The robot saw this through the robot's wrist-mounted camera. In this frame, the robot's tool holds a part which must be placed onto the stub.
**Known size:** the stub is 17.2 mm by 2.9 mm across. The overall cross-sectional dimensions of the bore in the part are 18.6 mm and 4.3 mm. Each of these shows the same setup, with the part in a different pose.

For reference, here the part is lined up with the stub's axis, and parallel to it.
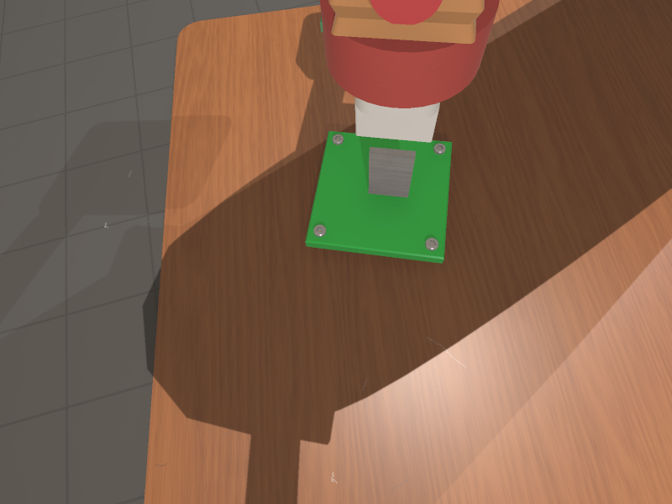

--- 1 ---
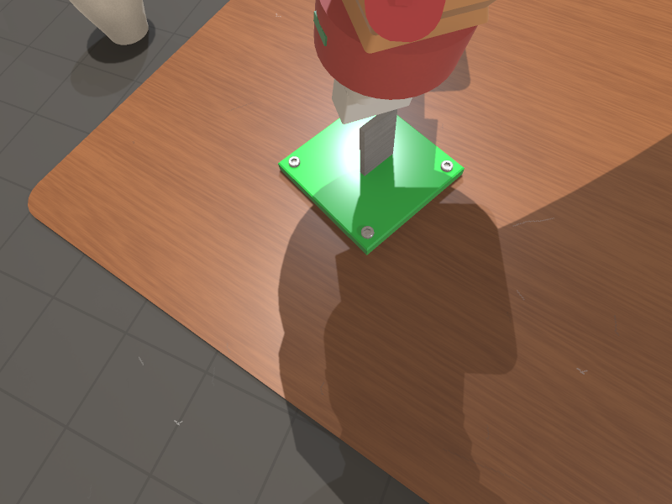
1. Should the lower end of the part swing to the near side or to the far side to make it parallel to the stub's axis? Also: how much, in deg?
near side, 9°
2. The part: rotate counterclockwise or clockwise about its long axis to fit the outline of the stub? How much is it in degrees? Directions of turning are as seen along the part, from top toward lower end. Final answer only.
counterclockwise, 20°
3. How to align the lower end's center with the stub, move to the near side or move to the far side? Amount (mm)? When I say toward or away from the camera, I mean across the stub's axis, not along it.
far side, 3.2 mm
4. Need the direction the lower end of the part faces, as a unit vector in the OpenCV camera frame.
[-0.09, 0.25, 0.97]

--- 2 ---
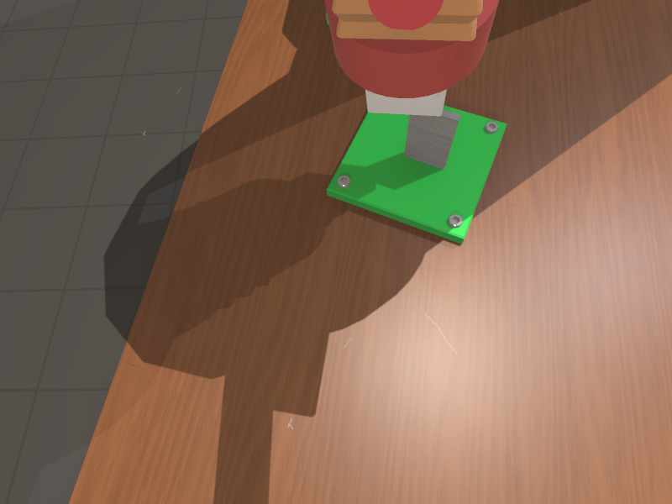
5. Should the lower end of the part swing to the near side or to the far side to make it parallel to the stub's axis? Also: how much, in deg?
near side, 10°
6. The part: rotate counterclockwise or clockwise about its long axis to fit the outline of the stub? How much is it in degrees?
clockwise, 15°
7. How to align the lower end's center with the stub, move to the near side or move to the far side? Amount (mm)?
near side, 1.2 mm
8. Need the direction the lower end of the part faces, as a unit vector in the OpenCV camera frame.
[0.14, 0.24, 0.96]

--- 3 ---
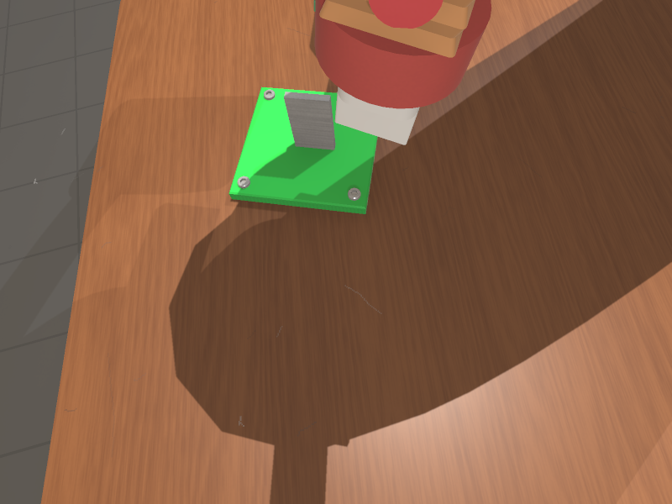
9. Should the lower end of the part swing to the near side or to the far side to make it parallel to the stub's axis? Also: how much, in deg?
near side, 3°
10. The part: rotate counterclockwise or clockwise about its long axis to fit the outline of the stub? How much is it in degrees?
counterclockwise, 10°
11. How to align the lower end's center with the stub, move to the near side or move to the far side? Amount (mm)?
far side, 17.3 mm
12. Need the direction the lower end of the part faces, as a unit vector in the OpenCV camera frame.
[-0.06, 0.36, 0.93]

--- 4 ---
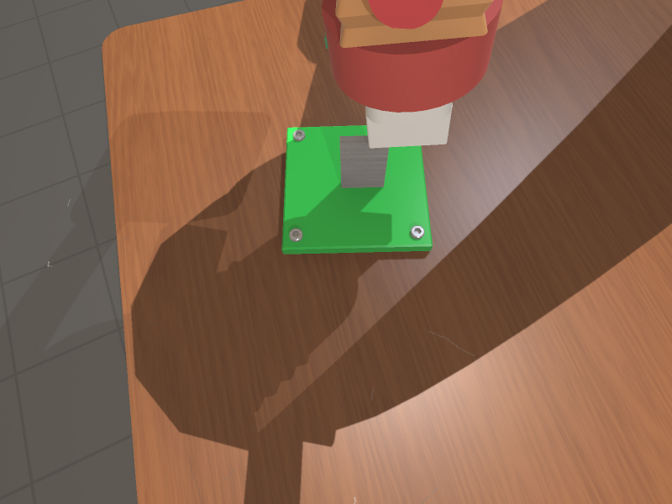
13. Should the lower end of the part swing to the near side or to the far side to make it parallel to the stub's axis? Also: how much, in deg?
far side, 2°
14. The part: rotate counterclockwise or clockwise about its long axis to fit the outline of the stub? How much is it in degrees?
counterclockwise, 3°
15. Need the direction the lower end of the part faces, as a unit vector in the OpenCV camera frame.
[0.14, 0.43, 0.89]

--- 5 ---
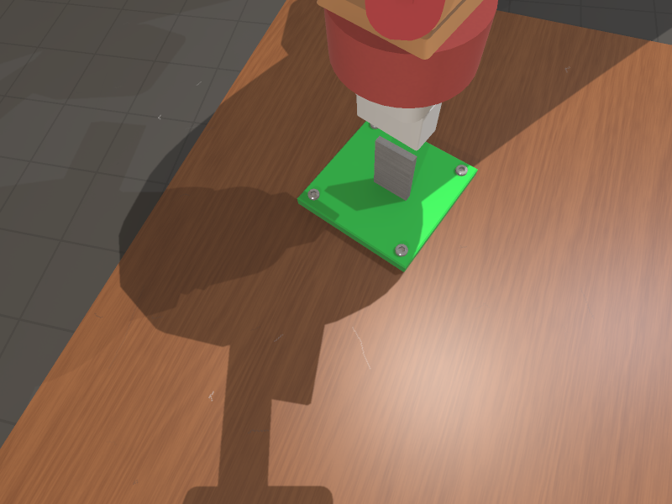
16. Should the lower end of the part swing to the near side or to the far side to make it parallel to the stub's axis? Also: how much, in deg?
near side, 2°
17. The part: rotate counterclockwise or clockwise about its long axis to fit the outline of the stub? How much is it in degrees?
counterclockwise, 2°
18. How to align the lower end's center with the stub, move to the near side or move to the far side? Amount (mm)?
far side, 1.8 mm
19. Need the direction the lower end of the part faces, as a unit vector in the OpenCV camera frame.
[0.07, 0.37, 0.92]
